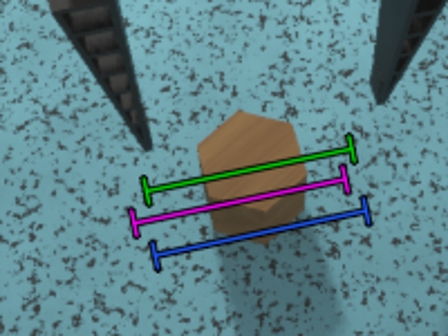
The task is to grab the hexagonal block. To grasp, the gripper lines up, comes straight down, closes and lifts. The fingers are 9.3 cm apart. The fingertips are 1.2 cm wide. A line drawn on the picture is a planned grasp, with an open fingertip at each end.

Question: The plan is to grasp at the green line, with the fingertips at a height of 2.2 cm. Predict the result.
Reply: It's held firmly, and lifts cleanly.
